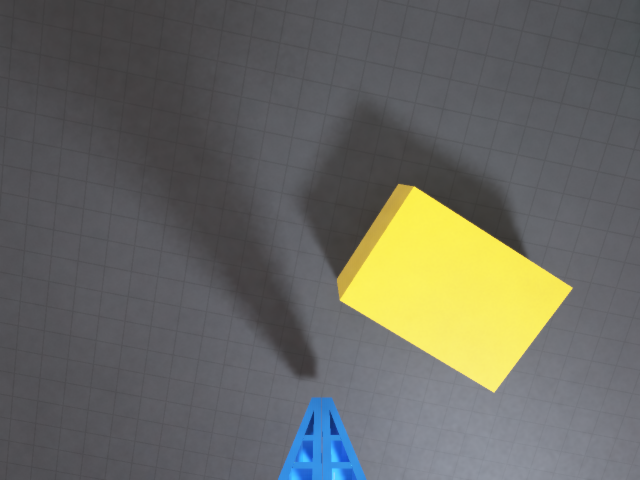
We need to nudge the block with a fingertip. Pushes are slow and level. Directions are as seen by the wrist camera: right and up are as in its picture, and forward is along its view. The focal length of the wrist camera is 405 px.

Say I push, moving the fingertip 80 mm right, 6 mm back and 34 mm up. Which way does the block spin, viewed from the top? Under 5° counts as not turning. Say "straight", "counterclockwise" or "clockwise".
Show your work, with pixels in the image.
The push goes from (321, 407) to (537, 323).
In the image, it goes mostly right.
The center of mass is at (444, 283).
The push's line passes below the center of mass.
Pushing right, below the center of mass, turns it counterclockwise.
Answer: counterclockwise
